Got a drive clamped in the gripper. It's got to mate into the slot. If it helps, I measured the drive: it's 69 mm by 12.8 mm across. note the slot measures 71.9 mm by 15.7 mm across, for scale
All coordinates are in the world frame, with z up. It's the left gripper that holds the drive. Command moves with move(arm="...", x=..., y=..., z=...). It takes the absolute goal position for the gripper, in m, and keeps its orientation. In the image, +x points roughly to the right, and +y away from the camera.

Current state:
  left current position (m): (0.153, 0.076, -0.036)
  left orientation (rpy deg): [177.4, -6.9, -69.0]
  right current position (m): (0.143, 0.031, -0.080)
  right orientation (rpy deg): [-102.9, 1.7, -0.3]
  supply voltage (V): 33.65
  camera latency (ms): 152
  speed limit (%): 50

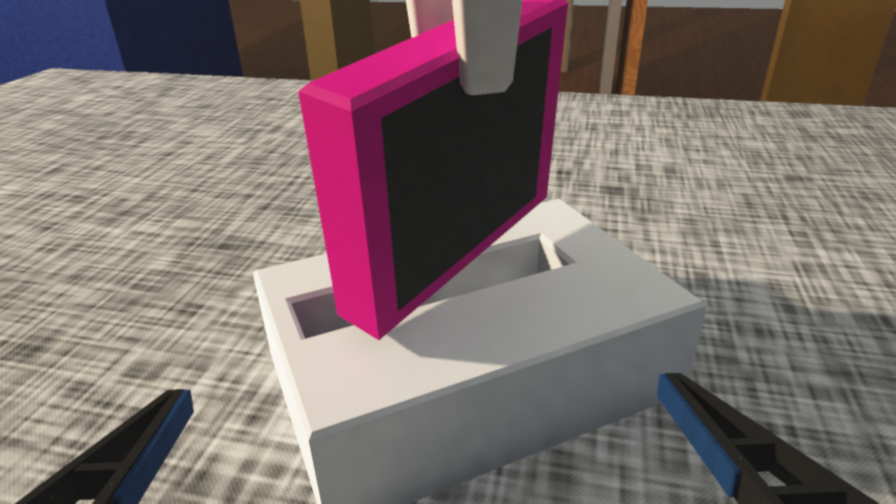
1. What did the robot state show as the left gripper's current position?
(0.153, 0.076, -0.036)

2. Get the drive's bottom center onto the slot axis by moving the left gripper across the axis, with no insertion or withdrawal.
move(arm="left", x=0.148, y=0.074, z=-0.036)
